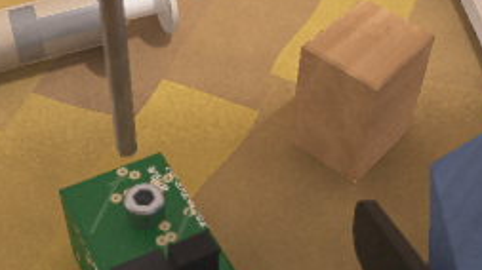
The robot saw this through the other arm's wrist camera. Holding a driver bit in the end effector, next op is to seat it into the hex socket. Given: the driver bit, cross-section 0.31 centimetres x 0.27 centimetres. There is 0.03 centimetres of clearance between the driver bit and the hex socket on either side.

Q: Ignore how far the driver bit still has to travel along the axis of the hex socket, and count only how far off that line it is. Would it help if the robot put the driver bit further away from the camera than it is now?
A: Yes
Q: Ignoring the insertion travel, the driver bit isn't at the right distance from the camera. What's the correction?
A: Move it farther from the camera.
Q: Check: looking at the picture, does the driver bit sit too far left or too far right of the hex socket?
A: Too far left
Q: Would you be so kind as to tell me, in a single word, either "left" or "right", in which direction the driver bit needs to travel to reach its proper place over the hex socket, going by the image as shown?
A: right
